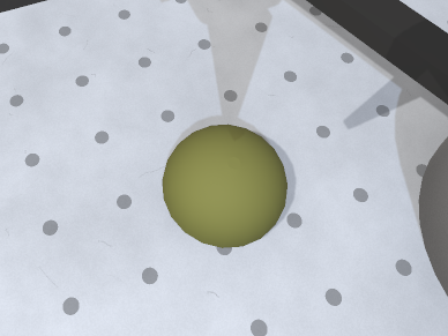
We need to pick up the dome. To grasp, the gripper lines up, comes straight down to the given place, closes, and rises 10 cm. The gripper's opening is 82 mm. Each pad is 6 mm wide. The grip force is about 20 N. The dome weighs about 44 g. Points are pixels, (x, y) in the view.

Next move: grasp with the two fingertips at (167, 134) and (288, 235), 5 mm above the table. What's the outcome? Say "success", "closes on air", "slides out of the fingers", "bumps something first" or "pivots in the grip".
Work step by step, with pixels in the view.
Way in: clear.
The fingers overlap it by 28 mm from their tips.
Width at the pads: 64 mm
Once gripped, the pads press on it about 15° from head-on.
Weight: about 44 g
Center of mass: (227, 177), 1 mm horizontally from the middle of where it's gripped
The pads can hold that.
Answer: success
